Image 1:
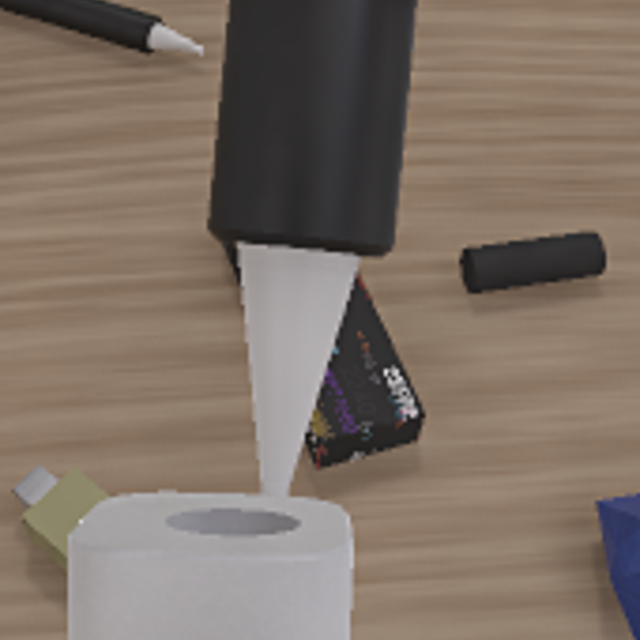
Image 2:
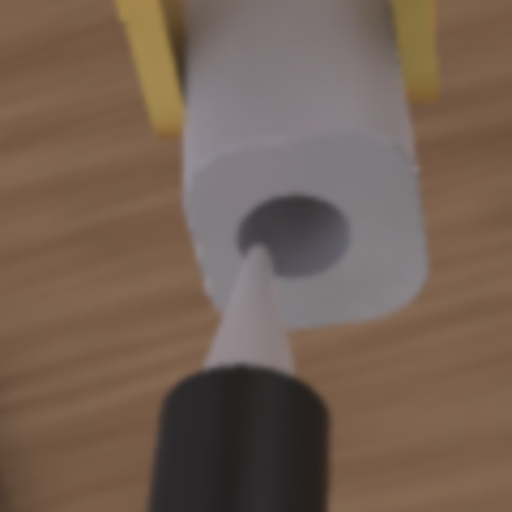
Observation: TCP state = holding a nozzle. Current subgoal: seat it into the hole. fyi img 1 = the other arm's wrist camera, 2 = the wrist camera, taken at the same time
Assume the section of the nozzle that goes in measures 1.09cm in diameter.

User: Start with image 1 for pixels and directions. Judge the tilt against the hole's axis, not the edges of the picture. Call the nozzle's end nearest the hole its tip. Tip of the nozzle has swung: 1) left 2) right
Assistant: 1
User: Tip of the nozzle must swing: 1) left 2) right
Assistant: 2
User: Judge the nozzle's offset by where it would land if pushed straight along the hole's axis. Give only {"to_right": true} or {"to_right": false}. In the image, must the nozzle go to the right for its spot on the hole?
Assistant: {"to_right": false}
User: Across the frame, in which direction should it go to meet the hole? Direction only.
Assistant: left
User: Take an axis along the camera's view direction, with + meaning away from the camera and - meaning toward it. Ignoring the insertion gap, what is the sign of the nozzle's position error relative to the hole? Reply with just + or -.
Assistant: -
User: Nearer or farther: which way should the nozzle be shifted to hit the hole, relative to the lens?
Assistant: Farther
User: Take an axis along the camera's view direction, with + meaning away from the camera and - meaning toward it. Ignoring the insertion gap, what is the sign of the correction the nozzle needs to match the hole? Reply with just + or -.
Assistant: +
